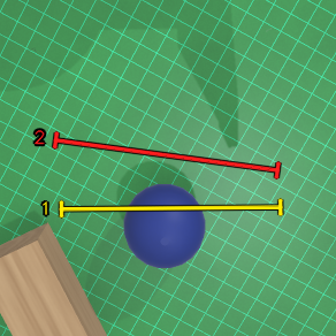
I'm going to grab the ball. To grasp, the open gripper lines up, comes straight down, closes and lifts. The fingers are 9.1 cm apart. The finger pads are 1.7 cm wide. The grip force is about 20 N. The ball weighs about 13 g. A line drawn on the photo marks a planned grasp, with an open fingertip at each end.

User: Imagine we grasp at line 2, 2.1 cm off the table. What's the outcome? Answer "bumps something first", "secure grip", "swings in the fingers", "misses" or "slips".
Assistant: misses
